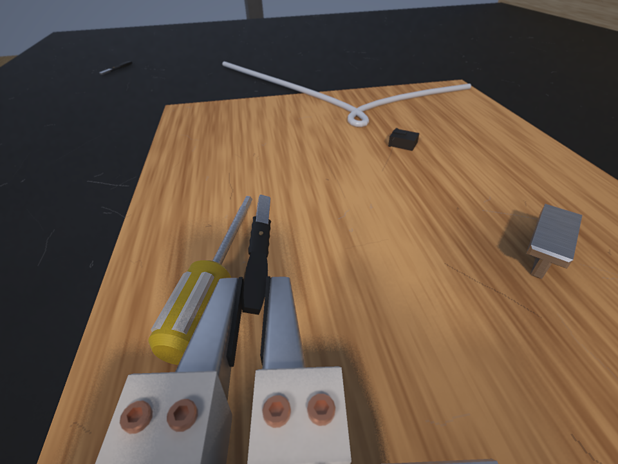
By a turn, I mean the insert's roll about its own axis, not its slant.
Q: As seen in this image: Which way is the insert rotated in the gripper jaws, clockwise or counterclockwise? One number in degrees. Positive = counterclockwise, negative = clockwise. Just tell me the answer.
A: -19

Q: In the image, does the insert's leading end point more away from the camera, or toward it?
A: away

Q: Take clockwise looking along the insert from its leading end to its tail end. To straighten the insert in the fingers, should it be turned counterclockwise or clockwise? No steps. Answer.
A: clockwise
